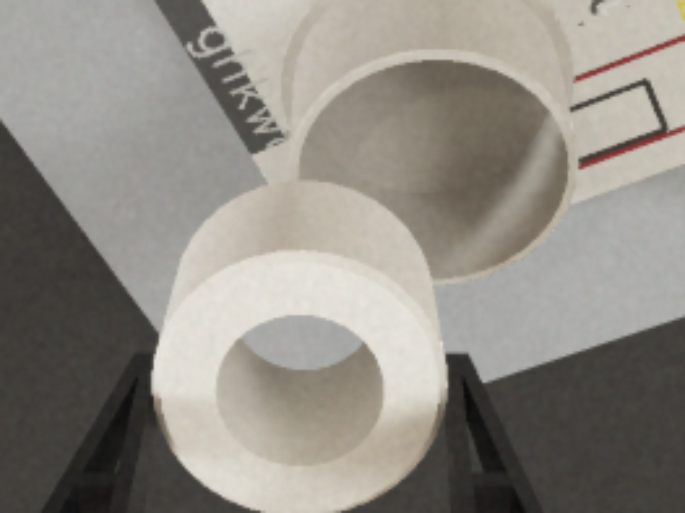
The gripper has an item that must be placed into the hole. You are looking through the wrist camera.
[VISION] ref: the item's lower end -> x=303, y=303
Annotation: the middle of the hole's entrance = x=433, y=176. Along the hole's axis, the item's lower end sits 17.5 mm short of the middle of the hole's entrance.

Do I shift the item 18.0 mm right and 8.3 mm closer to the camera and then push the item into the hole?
No. Swing the item's tail end 17 degrees farther from the camera, pivoting on its leading end. Then make that move, and push it straight in.
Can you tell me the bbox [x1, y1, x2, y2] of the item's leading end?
[175, 181, 432, 418]
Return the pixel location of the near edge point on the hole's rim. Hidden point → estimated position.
x=435, y=59
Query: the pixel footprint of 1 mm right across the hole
7.1
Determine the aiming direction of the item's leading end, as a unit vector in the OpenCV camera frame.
[-0.02, -0.33, 0.94]
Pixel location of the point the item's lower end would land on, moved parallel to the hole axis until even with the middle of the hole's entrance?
x=307, y=224
